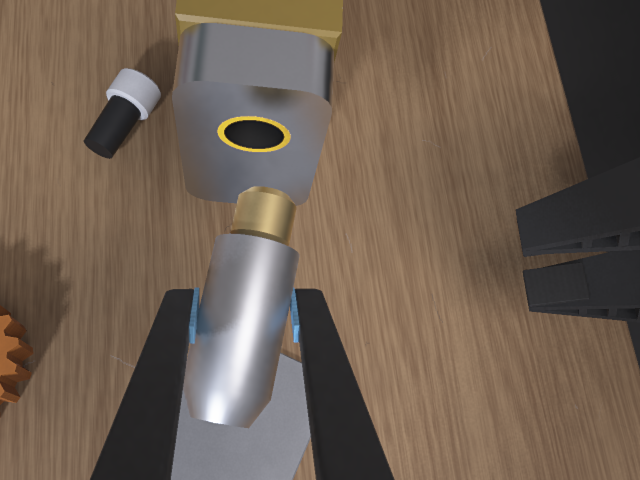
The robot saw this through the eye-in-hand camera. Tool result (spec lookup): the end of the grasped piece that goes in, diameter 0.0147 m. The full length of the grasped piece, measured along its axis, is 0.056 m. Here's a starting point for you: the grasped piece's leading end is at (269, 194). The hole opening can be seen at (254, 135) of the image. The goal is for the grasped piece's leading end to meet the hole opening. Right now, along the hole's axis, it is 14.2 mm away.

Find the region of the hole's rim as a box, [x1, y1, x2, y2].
[224, 119, 284, 149]

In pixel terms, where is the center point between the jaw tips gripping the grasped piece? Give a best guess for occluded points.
(244, 294)

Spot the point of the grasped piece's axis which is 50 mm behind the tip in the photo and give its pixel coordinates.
(225, 396)

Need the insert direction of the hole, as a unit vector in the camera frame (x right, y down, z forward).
[0.04, -0.94, 0.35]

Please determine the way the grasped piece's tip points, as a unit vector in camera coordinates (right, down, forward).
[0.18, -0.95, 0.27]

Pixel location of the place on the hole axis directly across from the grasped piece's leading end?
(249, 186)

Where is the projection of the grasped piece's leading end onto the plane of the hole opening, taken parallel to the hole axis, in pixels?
(273, 143)

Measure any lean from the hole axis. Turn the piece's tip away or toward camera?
away

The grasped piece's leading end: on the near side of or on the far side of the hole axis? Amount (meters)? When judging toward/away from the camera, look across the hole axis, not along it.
Far side, 0.0036 m

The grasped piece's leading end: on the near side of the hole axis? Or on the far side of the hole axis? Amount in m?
Far side, 0.0036 m

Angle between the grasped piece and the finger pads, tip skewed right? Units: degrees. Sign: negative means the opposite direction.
+11.9
